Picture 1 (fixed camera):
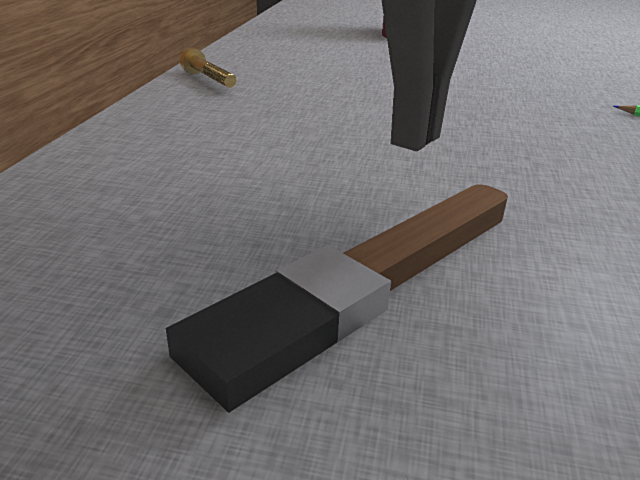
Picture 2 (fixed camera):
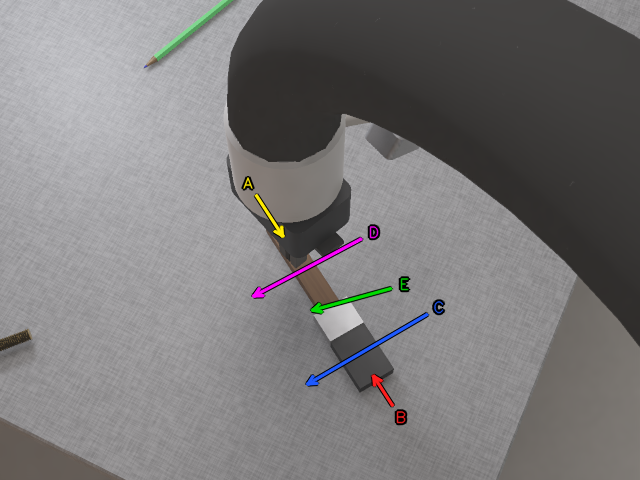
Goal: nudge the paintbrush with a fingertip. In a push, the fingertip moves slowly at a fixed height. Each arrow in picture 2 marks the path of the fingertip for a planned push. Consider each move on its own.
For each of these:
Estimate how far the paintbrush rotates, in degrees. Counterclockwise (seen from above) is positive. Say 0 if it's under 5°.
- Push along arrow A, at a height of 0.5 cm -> 0
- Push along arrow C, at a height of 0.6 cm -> -40
